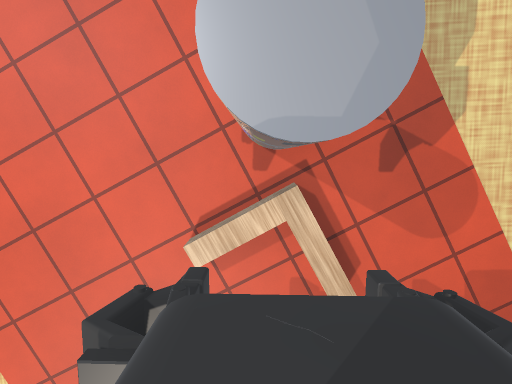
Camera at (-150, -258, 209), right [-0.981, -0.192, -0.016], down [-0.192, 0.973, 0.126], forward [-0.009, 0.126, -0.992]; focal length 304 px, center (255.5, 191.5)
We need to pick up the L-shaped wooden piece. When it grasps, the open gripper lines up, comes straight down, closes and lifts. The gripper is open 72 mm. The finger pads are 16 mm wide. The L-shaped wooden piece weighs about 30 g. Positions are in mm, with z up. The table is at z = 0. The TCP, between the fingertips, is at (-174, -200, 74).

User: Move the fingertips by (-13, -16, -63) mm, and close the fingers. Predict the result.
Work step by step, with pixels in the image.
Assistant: Open fingertips: (249, 226) and (358, 228)
Their height above the table: 11 mm
Way in: a finger hits the L-shaped wooden piece at (247, 217).
Answer: A finger hits the L-shaped wooden piece on the way in.
